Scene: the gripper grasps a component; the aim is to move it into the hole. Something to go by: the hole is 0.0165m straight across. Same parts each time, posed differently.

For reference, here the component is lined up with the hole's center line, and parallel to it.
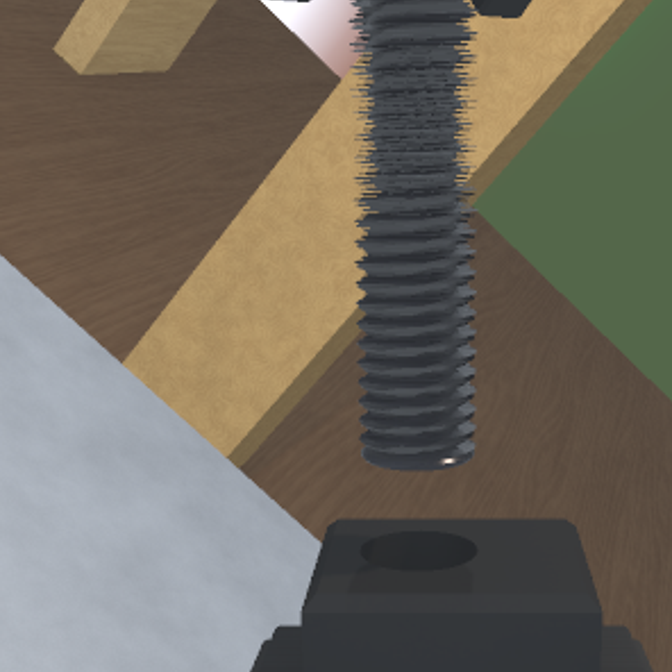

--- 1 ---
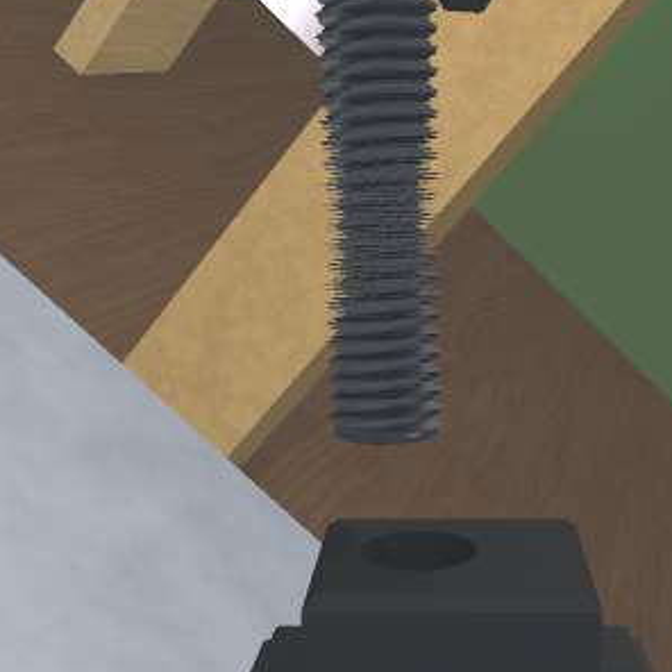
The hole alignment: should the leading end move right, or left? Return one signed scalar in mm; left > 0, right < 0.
-4.3
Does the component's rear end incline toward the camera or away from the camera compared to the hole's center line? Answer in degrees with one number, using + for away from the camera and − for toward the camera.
5
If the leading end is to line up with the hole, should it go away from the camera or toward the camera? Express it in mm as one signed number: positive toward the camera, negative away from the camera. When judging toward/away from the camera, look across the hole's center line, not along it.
5.4
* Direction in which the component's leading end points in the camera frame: [0.01, 0.97, 0.26]
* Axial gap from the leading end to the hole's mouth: 15.1 mm

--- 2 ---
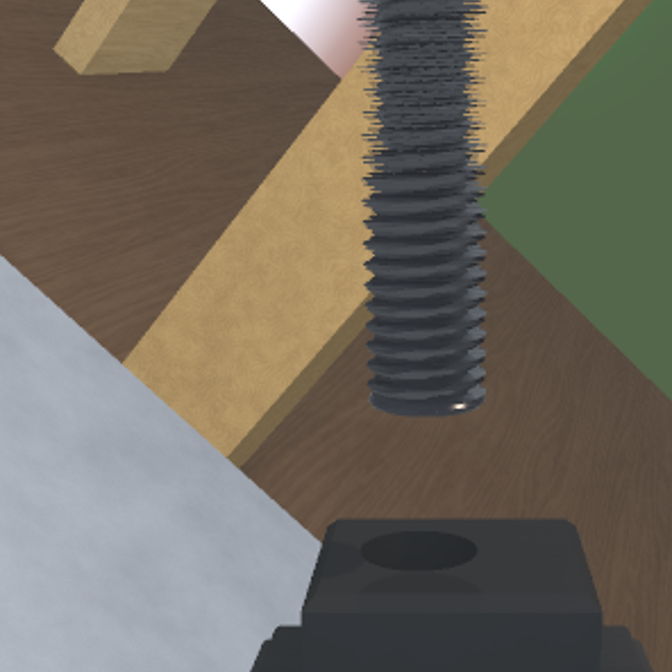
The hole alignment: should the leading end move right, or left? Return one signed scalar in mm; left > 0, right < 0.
1.3
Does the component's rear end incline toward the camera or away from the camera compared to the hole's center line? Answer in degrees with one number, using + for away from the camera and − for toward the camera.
-2
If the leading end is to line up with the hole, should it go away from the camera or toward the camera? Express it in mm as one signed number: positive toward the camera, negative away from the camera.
-1.4
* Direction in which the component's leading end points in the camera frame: [0.00, 0.93, 0.37]
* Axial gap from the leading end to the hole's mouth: 21.3 mm

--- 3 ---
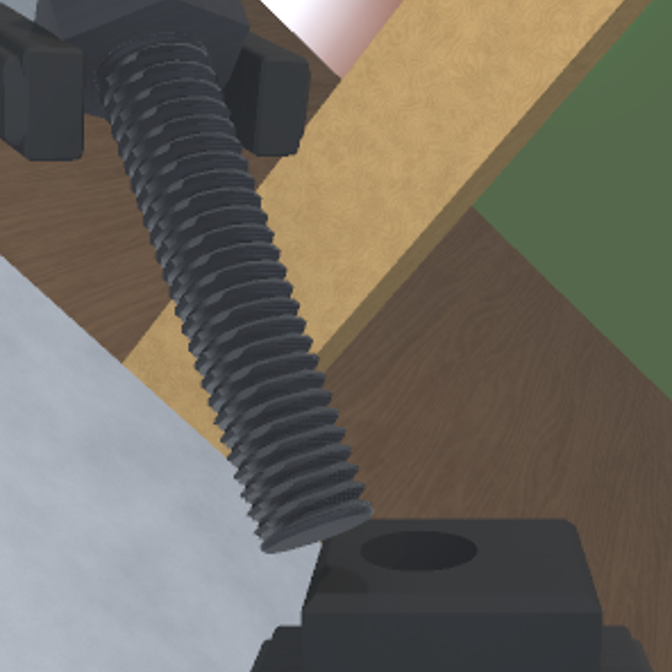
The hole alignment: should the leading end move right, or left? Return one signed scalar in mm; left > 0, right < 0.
-13.3
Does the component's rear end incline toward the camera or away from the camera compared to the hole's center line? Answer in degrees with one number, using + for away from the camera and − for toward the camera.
26
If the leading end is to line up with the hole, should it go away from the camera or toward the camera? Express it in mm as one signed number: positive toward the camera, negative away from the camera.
-10.0
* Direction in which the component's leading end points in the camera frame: [0.35, 0.94, -0.08]
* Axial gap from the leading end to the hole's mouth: 6.2 mm

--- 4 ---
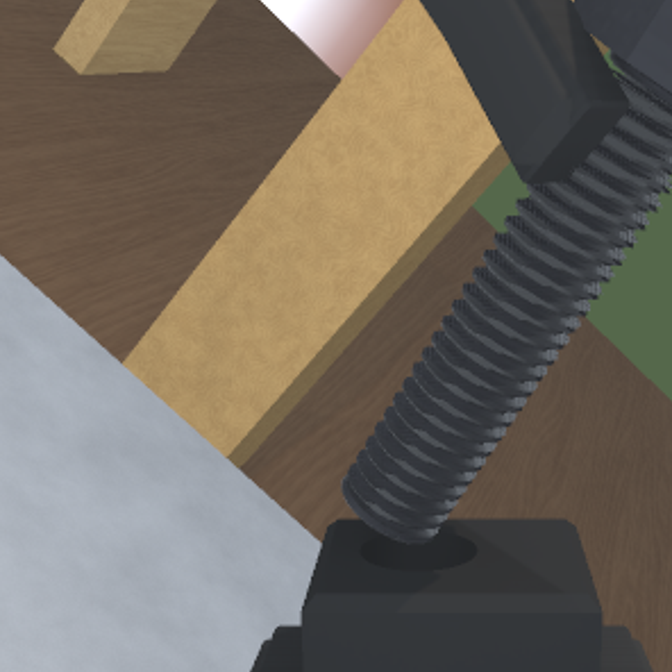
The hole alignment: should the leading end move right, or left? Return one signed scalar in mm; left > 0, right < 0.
-4.4
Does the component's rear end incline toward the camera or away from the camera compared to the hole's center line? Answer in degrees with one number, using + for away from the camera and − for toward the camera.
-12
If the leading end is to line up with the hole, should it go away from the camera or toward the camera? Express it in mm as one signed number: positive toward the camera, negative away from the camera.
5.7
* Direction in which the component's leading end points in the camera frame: [-0.52, 0.74, 0.43]
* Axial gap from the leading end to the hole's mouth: 4.1 mm

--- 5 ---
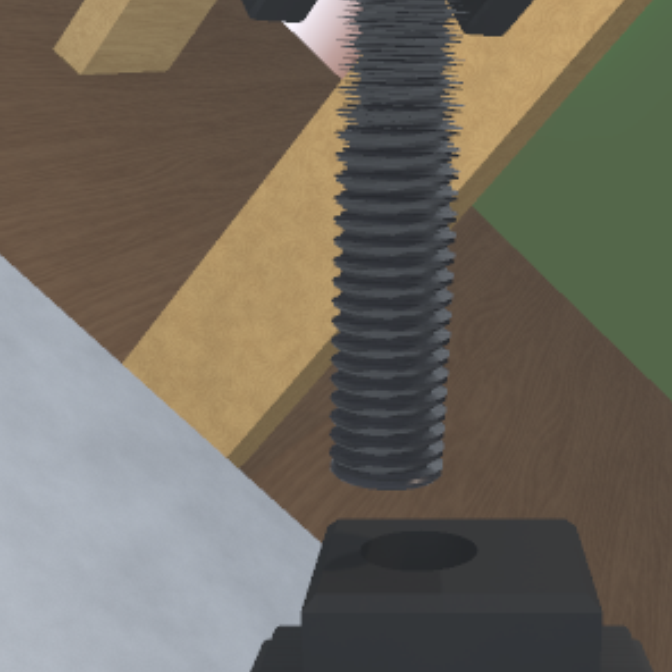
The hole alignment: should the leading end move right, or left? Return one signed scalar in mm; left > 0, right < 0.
-4.4
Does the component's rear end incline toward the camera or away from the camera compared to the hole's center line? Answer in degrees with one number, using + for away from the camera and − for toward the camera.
-4
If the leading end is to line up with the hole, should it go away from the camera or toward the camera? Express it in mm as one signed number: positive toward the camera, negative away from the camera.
1.2
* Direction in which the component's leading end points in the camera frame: [-0.06, 0.92, 0.40]
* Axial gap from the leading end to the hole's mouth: 11.1 mm
